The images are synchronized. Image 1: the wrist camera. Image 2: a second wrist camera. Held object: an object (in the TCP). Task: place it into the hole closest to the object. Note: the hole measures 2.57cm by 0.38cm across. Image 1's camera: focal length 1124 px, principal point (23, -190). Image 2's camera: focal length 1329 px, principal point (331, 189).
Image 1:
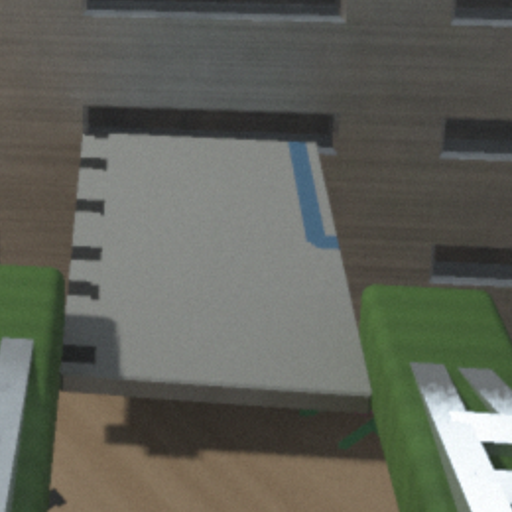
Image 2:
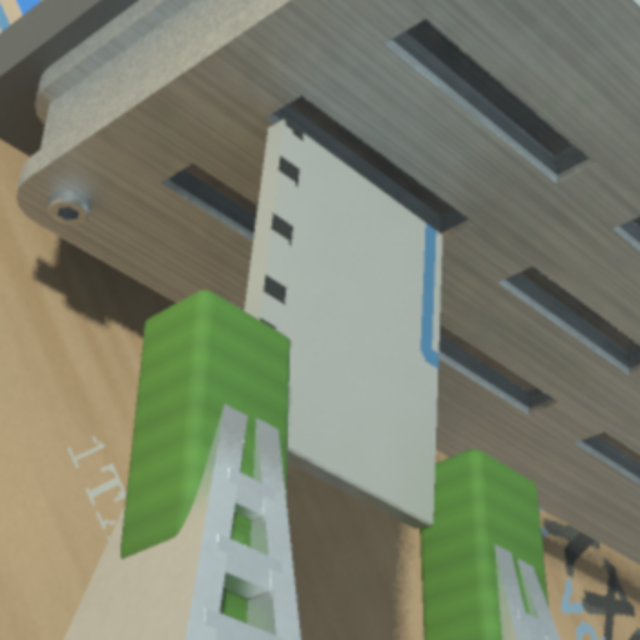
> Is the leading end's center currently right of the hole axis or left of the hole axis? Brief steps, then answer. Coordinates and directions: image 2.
Leading end at (359, 182), hole at (375, 173)
Gap along the axis ≈ 1.5 mm
Pushed straight in, it lands at (359, 171)
Its miss has a component of 15.7 px left
Scale that way ≈ 9.9 px/mm
Offset = 15.7 / 9.9 = 1.6 mm
=> Left
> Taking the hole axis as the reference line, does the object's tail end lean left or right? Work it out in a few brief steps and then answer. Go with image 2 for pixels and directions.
Leading end at (359, 182)
30 mm back along its center line: (337, 460)
If it were straight, that would be at (358, 454)
The difference has a component of 20.7 px left
At about 11.54 px/mm, that's 20.7 / 11.54 = 1.8 mm
Its tail end leans asin(1.8 / 30) = 3° that way, so its leading end points right
=> Left
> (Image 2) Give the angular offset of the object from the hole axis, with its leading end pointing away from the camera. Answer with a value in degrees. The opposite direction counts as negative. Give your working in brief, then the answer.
If it were straight, the object would be seen about 51° from end-on
It's seen about 54° from end-on
Its tail end leans 54 - 51 = 3° farther from the camera, so its leading end points closer to the camera
=> -3
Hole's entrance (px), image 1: (209, 129)
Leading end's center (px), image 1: (197, 144)
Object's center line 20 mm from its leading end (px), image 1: (206, 283)
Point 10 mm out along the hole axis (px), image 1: (215, 184)
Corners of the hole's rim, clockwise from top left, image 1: (87, 109), (335, 117), (333, 150), (87, 141)
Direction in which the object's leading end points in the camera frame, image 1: [0.11, -0.33, 0.94]
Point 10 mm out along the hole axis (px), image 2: (375, 253)
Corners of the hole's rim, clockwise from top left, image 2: (272, 117), (301, 100), (469, 223), (440, 237)
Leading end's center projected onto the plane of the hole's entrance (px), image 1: (197, 137)
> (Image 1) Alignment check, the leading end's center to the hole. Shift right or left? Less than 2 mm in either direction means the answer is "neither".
neither
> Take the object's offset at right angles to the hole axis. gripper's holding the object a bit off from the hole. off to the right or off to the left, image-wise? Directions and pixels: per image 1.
to the left
